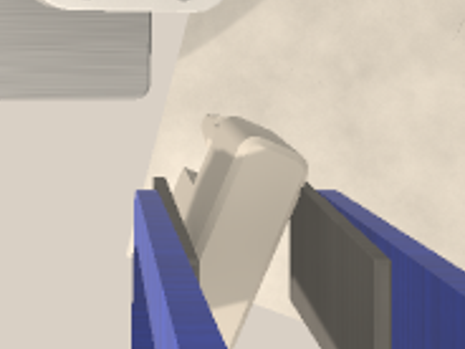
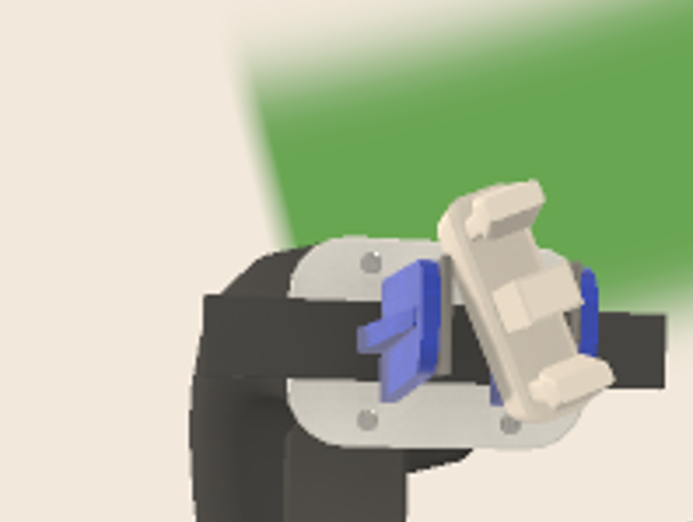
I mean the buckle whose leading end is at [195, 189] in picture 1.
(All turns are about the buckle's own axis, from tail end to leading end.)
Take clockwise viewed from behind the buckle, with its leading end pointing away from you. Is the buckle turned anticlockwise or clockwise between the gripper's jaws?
clockwise

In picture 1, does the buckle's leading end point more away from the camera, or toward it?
away

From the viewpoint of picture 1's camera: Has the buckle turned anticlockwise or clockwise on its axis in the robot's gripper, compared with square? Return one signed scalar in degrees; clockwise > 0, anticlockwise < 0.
+23

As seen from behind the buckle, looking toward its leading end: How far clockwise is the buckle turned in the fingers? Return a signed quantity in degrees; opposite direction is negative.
+23
